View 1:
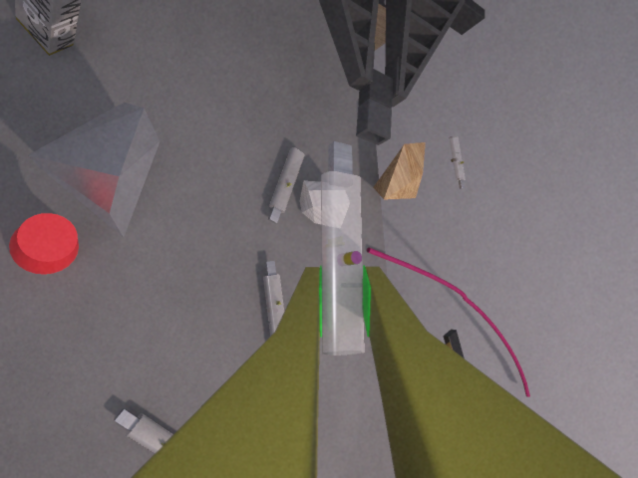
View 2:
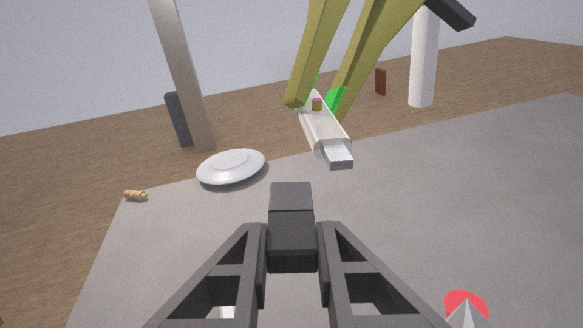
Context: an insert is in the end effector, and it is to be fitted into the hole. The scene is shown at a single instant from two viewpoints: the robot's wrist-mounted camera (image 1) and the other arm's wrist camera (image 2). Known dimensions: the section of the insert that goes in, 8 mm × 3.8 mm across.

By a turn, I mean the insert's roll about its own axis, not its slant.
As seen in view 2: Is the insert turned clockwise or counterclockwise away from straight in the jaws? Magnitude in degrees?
counterclockwise, 31°

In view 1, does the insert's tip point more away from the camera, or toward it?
away

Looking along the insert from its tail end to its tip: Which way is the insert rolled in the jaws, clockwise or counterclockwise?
clockwise

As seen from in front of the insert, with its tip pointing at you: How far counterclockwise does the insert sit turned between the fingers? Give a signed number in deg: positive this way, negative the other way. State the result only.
31
